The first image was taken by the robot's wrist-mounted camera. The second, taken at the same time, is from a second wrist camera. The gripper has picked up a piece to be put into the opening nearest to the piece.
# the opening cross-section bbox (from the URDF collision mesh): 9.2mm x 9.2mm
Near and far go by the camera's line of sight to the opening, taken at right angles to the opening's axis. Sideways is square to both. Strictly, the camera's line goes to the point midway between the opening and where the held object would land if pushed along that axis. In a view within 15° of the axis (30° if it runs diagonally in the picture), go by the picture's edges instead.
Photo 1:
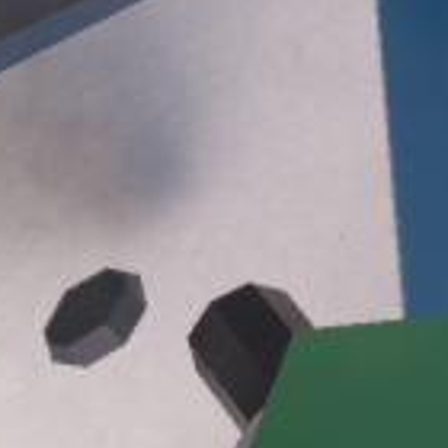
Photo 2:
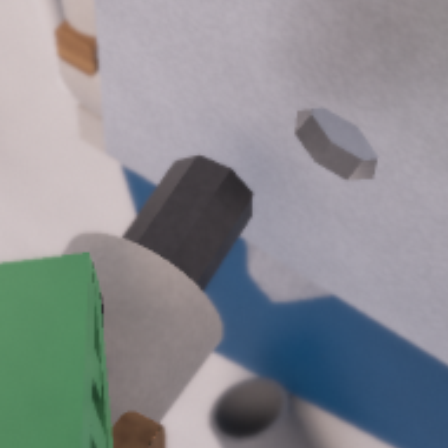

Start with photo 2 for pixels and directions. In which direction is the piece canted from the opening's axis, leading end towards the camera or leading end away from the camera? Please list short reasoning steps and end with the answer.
Leading end at x=215, y=185
20 mm back along its center line: x=110, y=342
If it were straight, that would be at x=88, y=330
The difference has a component of 3.2 px towards the camera
At about 3.63 px/mm, that's 3.2 / 3.63 = 0.9 mm
Its rear end leans asin(0.9 / 20) = 3° that way, so its leading end points away from the camera
So: Away
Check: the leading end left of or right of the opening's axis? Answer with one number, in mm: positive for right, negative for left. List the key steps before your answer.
Leading end at x=215, y=185, opening at x=335, y=144
Gap along the axis ≈ 9.8 mm
Pushed straight in, it lands at x=272, y=120
Its miss has a component of 63.5 px left
Scale that way ≈ 10.11 px/mm
Offset = 63.5 / 10.11 = 6.3 mm
So: -6.3
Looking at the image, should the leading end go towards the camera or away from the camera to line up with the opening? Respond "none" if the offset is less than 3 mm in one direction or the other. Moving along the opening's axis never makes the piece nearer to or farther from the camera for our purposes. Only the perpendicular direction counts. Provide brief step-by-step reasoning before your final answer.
Photo 2: leading end at x=215, y=185, opening at x=335, y=144
Photo 1: leading end at x=237, y=326, opening at x=96, y=318
Let g be the gap along the axis, d the offset away from photo 2's camera, and s the offset to the right in photo 2
s ≈ -6.3 mm
In photo 2 it looks 10.4 mm out along the axis: 0.85 g + 0.53 d + 0.01 s = 10.4
In photo 1 it looks 8.0 mm out along the axis: 0.76 g - 0.51 d - 0.4 s = 8.0
Solving: g = 9.9 mm, d = 3.9 mm
So: Towards
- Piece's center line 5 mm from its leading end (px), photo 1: x=268, y=366
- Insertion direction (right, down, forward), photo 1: [-0.63, -0.55, 0.55]
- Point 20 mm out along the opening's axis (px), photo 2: x=214, y=287
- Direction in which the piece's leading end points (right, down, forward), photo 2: [0.53, -0.74, 0.40]
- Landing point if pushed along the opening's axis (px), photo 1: x=167, y=259
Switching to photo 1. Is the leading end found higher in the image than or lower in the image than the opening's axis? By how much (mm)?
Higher, 7.4 mm
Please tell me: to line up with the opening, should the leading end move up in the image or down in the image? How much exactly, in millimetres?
Down, 7.4 mm
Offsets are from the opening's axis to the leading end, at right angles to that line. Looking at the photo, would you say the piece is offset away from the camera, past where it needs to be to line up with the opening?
Yes
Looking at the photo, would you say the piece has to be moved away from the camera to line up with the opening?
No
